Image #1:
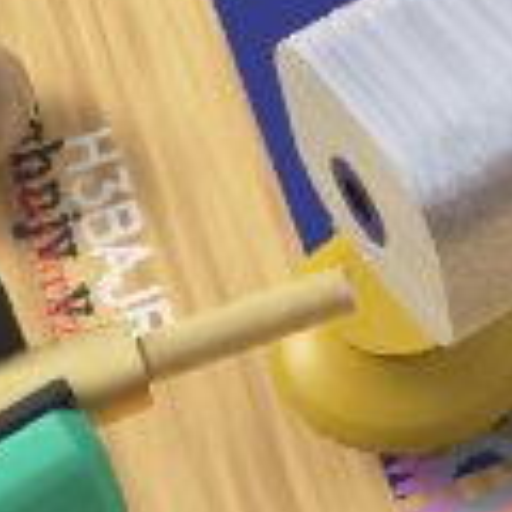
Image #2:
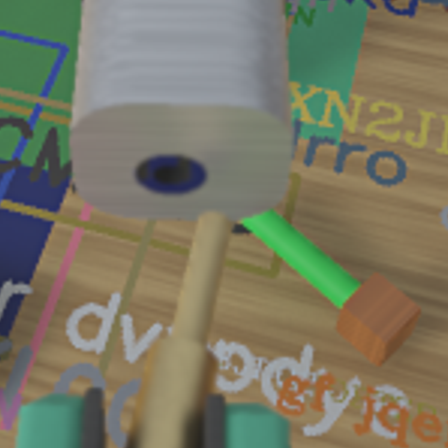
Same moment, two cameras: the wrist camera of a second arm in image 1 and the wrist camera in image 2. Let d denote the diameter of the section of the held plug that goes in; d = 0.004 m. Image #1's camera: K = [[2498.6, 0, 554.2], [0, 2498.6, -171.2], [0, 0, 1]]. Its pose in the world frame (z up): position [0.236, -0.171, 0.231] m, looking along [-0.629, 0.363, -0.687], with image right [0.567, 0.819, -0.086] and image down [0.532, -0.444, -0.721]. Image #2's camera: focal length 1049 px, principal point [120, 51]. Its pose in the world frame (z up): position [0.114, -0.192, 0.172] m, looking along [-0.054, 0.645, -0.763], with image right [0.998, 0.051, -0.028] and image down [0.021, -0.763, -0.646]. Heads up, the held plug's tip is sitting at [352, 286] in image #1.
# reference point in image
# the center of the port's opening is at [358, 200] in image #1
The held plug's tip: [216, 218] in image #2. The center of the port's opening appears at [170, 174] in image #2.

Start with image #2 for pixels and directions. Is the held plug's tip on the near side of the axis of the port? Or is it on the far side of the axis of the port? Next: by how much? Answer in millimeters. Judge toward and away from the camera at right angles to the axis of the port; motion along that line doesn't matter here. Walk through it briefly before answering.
Image #2: tip at [216, 218], port at [170, 174]
Image #1: tip at [352, 286], port at [358, 200]
Let g be the gap along the axis, d the offset away from image #2's camera, and s the offset to the right in image #2
s ≈ 5.4 mm
In image #2 it looks 4.9 mm out along the axis: 0.83 g + 0.55 d - 0.01 s = 4.9
In image #1 it looks 5.8 mm across the axis (down is positive): 0.62 d + 0.78 s = 5.8
Solving: g = 4.3 mm, d = 2.6 mm
So: Far side, 2.6 mm

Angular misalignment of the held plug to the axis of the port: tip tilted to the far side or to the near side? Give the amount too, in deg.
Far side, 4°

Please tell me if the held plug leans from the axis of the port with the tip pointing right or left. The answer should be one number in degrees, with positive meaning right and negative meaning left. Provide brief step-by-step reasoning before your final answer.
Tip at [216, 218]
20 mm back along its center line: [180, 375]
If it were straight, that would be at [218, 386]
The difference has a component of 37.7 px left
At about 9.67 px/mm, that's 37.7 / 9.67 = 3.9 mm
Its back end leans asin(3.9 / 20) = 11° that way, so its tip points right
So: +11
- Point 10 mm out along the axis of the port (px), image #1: [253, 261]
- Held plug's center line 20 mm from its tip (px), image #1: [114, 370]
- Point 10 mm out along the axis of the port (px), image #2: [169, 250]
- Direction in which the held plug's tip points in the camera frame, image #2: [0.25, -0.70, 0.67]
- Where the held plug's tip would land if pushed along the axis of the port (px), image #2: [216, 187]
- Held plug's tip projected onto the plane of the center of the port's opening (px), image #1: [396, 260]
